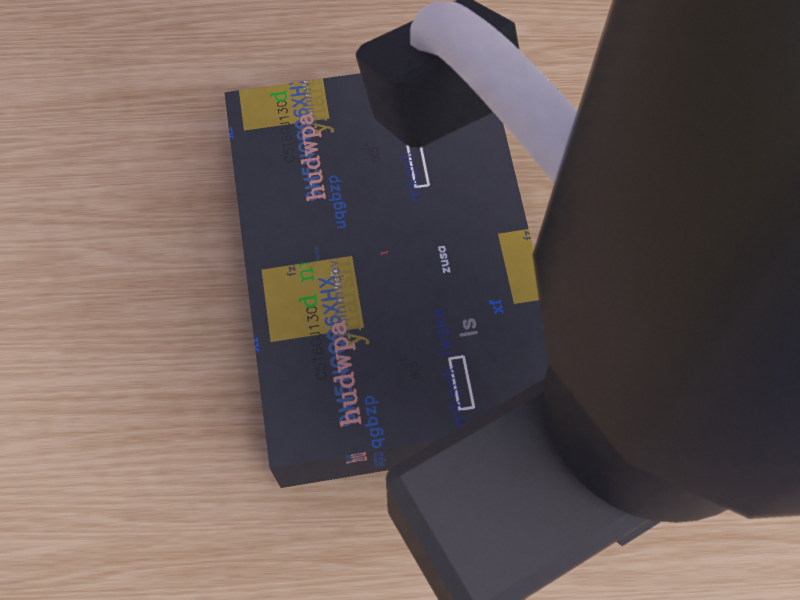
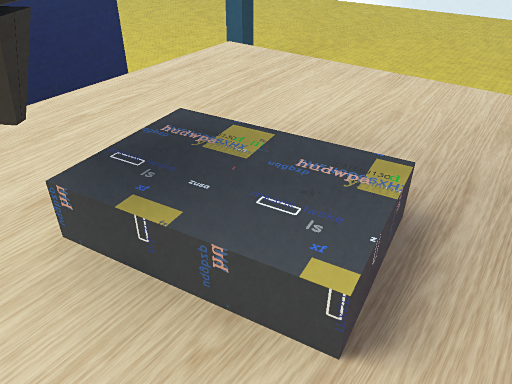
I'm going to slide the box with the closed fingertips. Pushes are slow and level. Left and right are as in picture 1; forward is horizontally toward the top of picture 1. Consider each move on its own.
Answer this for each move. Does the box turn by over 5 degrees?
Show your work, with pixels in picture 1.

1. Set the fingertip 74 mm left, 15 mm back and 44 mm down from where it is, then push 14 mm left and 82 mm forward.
Center of mass: (387, 263)
Path: (356, 557) to (324, 342)
Looking along the push, its line passes 30 mm left of the center of mass.
Pushing on the left turns it clockwise.
Answer: Yes

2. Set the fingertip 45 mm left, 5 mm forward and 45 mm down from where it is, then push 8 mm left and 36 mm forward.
Center of mass: (387, 263)
Path: (437, 503) to (414, 409)
Looking along the push, its line passes 3 mm left of the center of mass.
That leaves almost no lever to turn it.
Answer: No

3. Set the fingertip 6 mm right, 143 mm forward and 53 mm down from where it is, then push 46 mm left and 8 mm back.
Center of mass: (387, 263)
Path: (551, 182) to (444, 198)
Looking along the push, its line passes 32 mm right of the center of mass.
Pushing on the right turns it counterclockwise.
Answer: Yes
